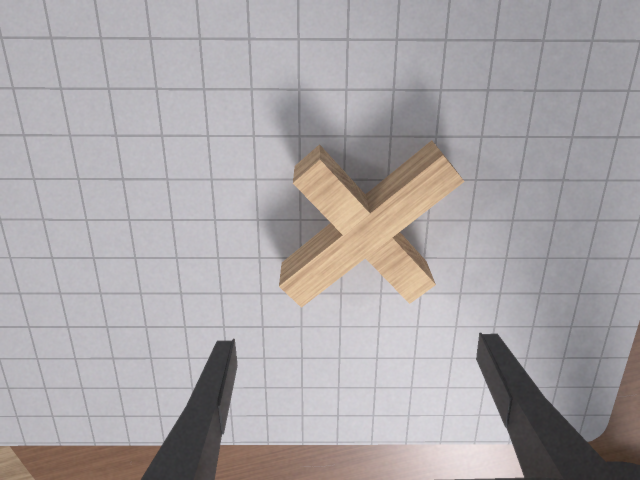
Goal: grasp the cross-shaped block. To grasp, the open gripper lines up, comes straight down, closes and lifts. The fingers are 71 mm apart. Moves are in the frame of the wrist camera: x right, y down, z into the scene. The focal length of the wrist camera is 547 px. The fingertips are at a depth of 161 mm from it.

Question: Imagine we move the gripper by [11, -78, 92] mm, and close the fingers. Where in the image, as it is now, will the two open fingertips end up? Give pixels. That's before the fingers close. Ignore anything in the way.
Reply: [289, 143] and [442, 139]

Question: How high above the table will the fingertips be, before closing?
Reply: 9 mm

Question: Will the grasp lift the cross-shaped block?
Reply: No.

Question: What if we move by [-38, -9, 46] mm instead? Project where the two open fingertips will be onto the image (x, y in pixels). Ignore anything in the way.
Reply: [156, 303] and [343, 298]

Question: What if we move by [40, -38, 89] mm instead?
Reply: [353, 229] and [508, 225]

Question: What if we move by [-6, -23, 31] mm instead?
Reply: [232, 267] and [434, 262]

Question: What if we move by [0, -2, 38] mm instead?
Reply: [252, 324] and [447, 319]

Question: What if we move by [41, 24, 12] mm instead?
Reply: [372, 421] and [596, 415]

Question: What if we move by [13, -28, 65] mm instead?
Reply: [291, 252] and [463, 247]

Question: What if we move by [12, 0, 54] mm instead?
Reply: [287, 323] and [467, 319]

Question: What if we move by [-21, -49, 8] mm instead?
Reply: [172, 188] and [402, 182]
